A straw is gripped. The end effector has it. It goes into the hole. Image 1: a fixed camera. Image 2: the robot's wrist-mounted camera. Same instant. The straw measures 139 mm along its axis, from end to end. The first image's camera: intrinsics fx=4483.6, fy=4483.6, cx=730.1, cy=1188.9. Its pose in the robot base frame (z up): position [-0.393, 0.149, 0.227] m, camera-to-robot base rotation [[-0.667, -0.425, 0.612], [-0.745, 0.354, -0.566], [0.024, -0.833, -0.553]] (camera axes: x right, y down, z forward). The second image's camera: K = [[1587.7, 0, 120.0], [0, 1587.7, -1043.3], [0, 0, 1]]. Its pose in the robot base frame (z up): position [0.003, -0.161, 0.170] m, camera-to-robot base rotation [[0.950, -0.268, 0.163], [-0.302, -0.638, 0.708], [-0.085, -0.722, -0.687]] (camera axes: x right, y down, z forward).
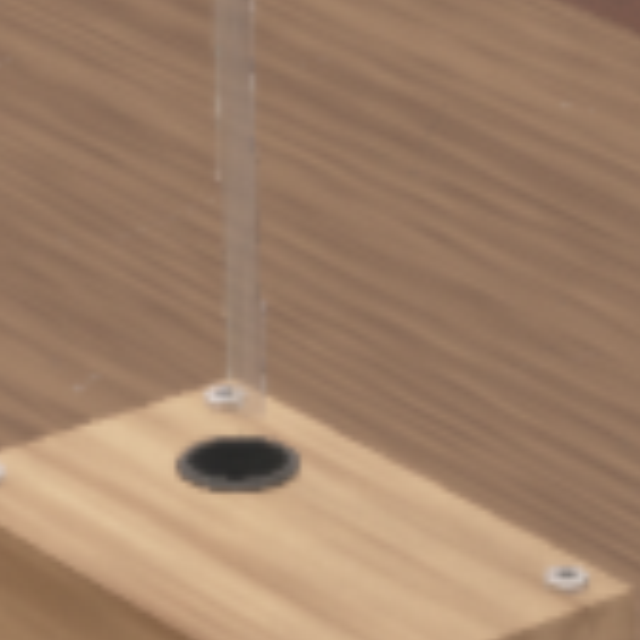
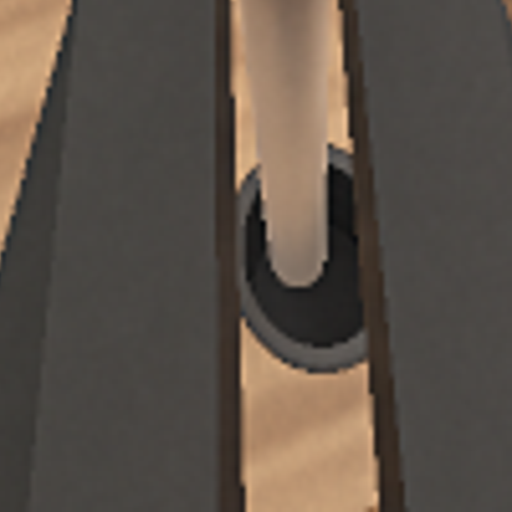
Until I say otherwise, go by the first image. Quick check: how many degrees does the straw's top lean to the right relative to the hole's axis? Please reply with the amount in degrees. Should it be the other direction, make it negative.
0
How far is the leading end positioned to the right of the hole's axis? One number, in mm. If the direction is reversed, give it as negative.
1.3
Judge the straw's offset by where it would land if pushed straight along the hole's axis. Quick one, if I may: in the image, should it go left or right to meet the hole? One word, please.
left
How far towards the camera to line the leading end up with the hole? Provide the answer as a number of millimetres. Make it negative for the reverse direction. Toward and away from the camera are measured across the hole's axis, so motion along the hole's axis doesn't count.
-1.2
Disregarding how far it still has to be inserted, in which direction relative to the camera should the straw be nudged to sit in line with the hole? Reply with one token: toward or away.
away
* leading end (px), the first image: [247, 410]
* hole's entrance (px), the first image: [238, 459]
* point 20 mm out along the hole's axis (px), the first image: [232, 301]
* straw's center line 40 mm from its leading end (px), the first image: [234, 82]
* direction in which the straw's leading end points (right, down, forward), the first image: [-0.02, 0.83, 0.55]
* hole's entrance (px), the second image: [315, 251]
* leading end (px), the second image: [296, 251]
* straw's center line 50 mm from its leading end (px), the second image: [289, 109]
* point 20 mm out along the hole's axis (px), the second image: [315, 207]
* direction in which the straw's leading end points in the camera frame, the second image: [0.08, 0.72, 0.69]
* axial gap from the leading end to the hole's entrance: 6.8 mm
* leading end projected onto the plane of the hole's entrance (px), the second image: [297, 265]
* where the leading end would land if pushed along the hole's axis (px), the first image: [249, 463]
